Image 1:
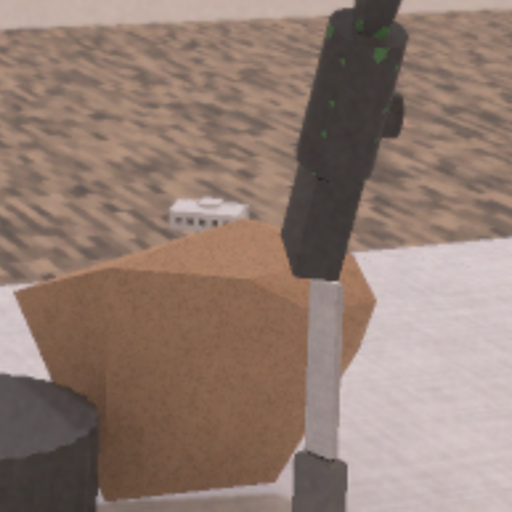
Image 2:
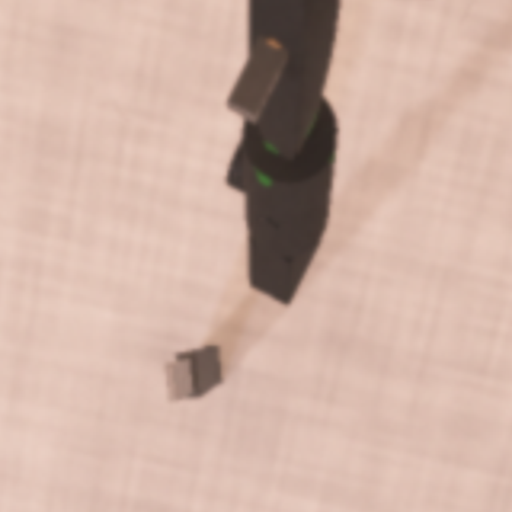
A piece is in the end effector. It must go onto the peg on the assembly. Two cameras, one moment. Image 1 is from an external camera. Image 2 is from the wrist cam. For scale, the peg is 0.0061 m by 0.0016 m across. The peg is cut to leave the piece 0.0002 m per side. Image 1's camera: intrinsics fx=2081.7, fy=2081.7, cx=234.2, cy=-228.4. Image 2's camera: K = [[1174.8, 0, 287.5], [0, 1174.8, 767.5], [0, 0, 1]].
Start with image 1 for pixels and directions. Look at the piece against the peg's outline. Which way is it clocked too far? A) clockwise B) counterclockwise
A
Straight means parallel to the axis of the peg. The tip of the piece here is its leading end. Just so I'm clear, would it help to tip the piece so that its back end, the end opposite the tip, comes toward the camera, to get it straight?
No
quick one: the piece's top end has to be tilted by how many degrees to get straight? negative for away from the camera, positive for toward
-16°
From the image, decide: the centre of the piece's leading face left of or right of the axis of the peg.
left
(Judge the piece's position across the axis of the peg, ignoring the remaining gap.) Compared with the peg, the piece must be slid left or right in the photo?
Right
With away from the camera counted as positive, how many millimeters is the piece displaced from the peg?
-26 mm
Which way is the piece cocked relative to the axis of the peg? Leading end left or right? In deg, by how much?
11° left
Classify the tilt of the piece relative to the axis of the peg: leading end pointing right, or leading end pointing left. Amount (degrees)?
11° left
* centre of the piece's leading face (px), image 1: (308, 258)
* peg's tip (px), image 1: (327, 279)
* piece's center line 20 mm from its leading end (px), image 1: (339, 141)
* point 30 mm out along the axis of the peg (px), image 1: (333, 95)
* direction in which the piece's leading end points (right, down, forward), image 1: [-0.21, 0.93, 0.32]
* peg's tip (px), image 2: (171, 382)
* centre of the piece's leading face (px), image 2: (285, 263)
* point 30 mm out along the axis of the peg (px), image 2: (149, 392)
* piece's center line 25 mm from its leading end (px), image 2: (288, 186)
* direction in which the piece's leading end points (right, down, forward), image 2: [-0.02, -0.02, 1.00]
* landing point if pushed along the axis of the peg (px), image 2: (286, 266)
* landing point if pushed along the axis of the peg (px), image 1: (306, 327)
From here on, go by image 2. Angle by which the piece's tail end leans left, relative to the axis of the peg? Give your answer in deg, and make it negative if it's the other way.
-2
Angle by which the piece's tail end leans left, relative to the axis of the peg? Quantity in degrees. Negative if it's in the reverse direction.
-2
